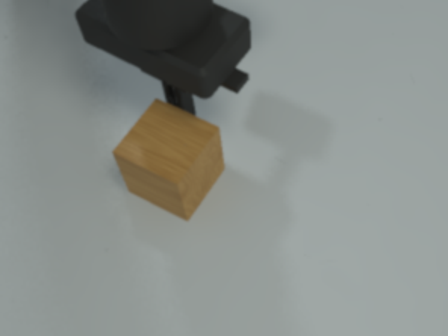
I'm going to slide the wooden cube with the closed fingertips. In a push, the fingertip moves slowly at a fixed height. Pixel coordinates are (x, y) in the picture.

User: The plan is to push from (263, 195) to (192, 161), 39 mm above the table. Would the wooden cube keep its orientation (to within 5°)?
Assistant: Yes.
